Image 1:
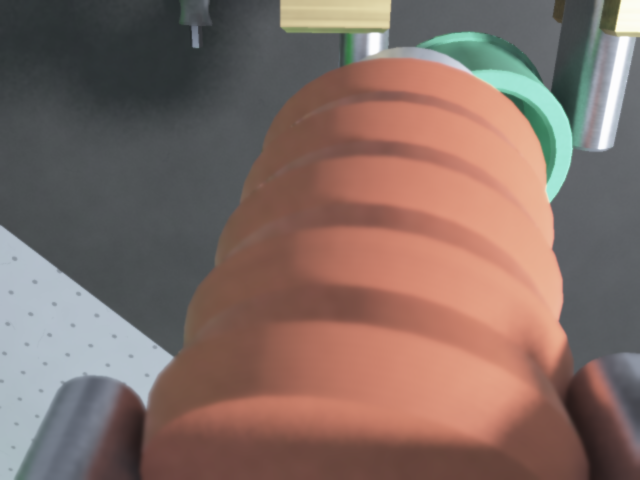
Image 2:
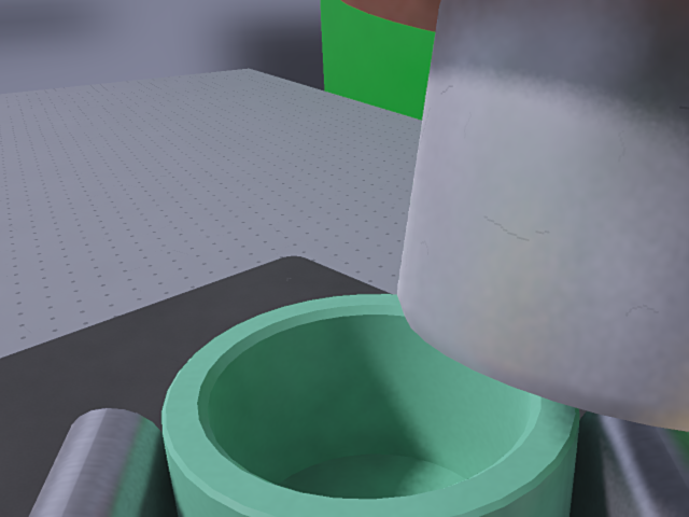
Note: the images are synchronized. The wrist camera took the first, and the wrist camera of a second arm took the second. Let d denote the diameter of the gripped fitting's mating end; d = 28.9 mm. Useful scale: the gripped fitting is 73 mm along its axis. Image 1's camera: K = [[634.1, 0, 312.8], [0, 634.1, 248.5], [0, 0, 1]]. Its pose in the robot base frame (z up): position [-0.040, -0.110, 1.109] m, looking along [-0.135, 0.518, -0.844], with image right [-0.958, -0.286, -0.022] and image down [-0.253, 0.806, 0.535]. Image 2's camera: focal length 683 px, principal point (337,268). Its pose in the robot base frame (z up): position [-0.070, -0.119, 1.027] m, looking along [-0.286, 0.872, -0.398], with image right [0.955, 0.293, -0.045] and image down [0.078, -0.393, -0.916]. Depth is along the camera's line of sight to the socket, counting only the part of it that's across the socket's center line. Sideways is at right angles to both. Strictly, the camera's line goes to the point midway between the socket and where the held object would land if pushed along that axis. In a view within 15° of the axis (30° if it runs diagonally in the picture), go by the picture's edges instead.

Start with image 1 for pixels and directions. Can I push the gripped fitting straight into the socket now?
No. Swing the gripped fitting's back end 13.2° right and 4.5° closer to the camera, pivoting on its tip. Move the gripped fitting 9 mm right and 19 mm farther from the camera. Then push it straight in.
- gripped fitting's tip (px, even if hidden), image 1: (407,121)
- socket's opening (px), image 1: (476,163)
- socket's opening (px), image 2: (366,380)
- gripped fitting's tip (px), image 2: (601,339)
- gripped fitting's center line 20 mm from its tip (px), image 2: (669,38)
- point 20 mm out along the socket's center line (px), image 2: (358,172)
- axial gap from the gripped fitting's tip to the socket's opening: 11 mm
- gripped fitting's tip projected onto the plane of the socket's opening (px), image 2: (586,465)
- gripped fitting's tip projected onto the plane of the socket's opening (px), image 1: (400,101)

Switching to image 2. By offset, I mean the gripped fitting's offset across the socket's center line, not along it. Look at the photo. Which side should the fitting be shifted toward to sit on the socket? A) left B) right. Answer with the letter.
A

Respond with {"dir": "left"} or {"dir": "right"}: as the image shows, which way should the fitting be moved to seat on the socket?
{"dir": "left"}
